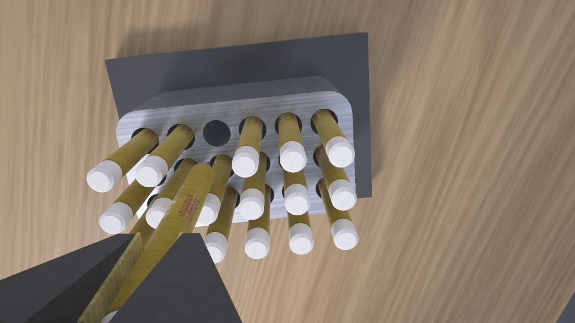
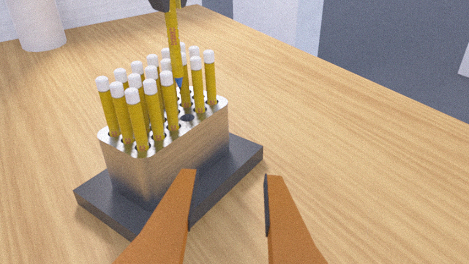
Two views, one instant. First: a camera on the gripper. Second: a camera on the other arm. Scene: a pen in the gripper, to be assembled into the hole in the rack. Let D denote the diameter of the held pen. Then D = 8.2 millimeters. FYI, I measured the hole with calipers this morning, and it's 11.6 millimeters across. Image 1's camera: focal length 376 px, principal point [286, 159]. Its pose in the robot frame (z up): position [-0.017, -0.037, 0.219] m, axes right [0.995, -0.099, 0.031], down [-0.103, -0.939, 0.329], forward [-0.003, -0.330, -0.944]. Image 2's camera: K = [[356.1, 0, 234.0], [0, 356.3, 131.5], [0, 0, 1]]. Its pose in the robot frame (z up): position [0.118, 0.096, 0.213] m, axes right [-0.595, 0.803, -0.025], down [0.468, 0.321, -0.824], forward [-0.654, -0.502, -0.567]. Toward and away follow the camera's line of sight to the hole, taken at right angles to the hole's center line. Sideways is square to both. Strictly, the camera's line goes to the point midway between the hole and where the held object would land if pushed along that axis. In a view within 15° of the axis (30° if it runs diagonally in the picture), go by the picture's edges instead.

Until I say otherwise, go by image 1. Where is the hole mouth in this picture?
[216, 133]
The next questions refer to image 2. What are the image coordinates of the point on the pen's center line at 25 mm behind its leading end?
[176, 58]
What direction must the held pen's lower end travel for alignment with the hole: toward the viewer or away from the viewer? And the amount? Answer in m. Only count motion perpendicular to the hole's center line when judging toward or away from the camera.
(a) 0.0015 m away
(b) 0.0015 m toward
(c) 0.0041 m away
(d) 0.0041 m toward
d
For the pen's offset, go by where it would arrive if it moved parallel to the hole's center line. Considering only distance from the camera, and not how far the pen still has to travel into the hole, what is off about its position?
It is too far from the camera
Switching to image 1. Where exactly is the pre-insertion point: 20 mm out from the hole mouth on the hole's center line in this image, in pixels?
[208, 147]
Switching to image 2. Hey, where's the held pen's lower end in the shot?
[180, 89]
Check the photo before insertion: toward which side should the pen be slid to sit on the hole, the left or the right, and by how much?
The right, 2.9 mm
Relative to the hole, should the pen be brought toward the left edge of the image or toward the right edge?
It should be brought toward the right edge.
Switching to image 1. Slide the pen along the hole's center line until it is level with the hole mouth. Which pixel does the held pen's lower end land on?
[217, 145]
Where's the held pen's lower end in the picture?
[208, 162]
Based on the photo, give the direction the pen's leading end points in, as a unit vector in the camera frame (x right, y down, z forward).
[-0.03, -0.33, 0.94]
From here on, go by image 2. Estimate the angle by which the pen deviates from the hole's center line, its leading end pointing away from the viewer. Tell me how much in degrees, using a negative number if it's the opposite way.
0.0
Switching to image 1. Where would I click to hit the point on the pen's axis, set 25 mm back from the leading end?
[194, 190]
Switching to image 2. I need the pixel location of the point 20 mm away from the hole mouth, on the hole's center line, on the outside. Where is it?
[184, 94]
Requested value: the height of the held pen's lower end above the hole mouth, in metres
0.0224
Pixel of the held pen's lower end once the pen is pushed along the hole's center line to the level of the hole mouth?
[183, 115]
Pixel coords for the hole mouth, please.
[187, 117]
